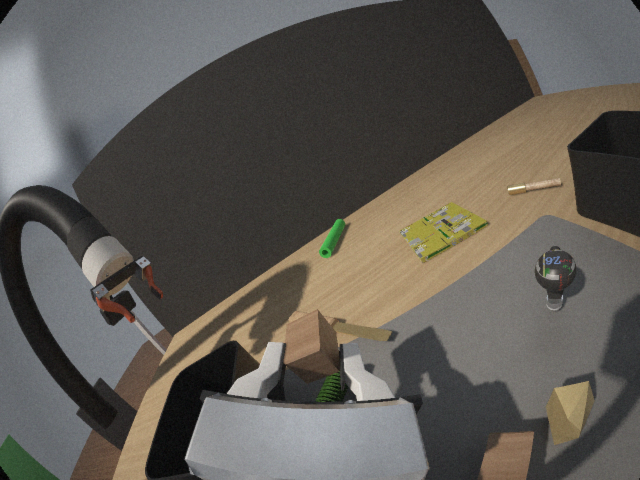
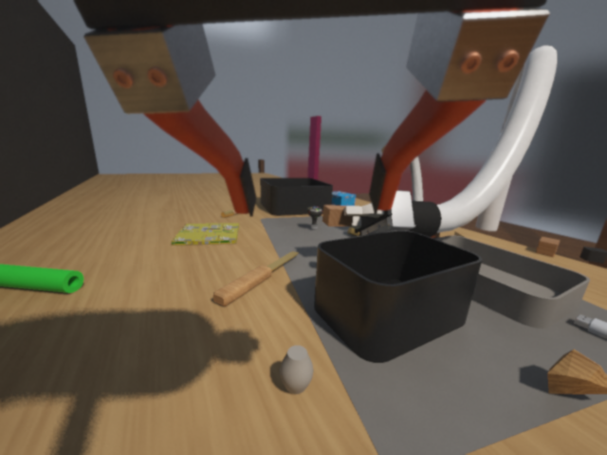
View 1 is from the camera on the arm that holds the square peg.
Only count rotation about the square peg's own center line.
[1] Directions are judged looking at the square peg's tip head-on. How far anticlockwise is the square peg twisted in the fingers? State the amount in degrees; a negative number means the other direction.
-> -31
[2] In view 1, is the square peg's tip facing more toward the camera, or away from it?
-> Away
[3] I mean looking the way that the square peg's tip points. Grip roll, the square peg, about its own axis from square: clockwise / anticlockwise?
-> Anticlockwise
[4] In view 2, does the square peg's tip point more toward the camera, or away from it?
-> Toward
